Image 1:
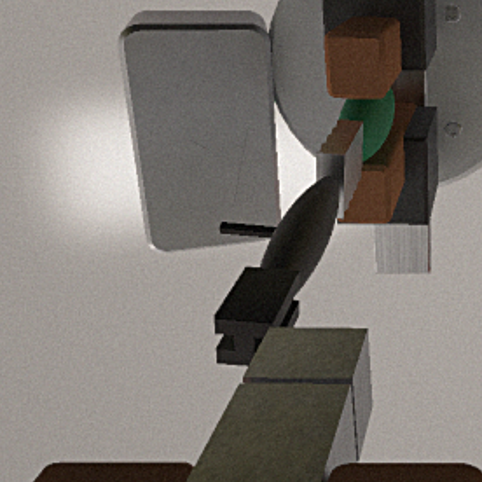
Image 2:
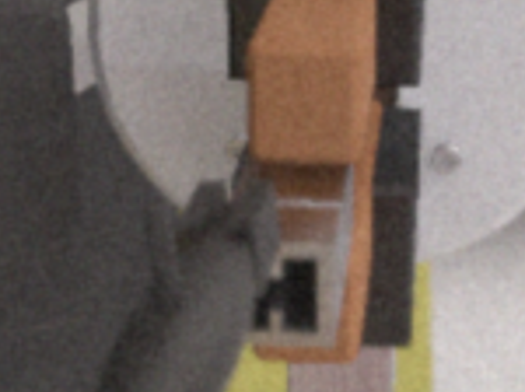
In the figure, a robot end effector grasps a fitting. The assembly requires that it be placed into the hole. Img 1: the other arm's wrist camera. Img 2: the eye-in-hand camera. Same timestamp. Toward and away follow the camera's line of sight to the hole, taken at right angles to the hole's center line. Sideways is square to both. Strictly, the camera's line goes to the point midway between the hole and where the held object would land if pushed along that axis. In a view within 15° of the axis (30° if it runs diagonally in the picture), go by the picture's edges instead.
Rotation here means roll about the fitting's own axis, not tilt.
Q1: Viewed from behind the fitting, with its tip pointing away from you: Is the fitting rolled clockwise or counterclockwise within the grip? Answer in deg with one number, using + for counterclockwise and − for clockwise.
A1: 5

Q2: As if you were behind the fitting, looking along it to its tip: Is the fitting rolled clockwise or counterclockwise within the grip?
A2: counterclockwise
